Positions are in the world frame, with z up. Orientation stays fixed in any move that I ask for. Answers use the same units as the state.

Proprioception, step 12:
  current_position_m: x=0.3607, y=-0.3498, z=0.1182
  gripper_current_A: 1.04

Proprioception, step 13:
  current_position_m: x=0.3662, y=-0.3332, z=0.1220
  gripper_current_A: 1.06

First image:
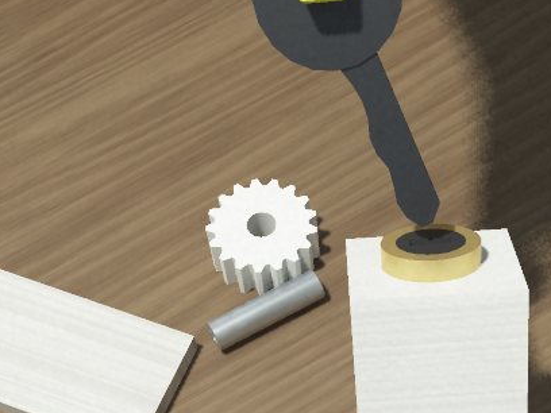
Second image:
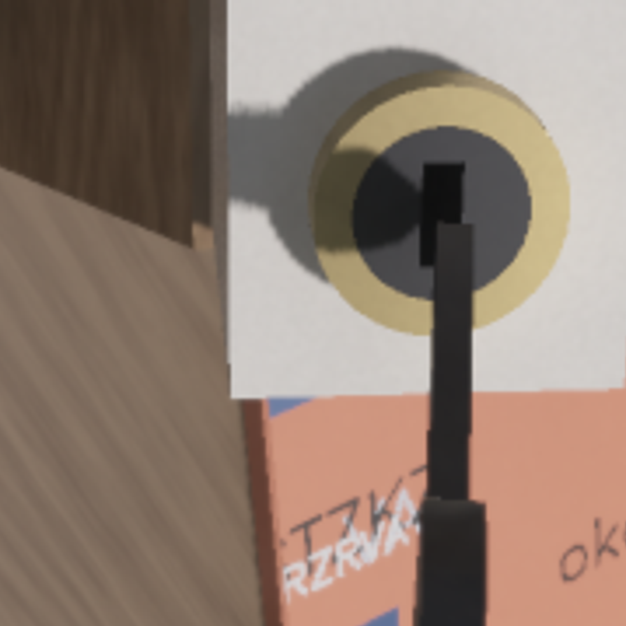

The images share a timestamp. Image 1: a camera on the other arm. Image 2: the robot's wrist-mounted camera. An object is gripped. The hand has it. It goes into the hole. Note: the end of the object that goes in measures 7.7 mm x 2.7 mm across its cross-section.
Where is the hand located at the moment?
x=0.3662, y=-0.3332, z=0.1220
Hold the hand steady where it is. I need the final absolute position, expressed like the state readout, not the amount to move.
x=0.3662, y=-0.3332, z=0.1220
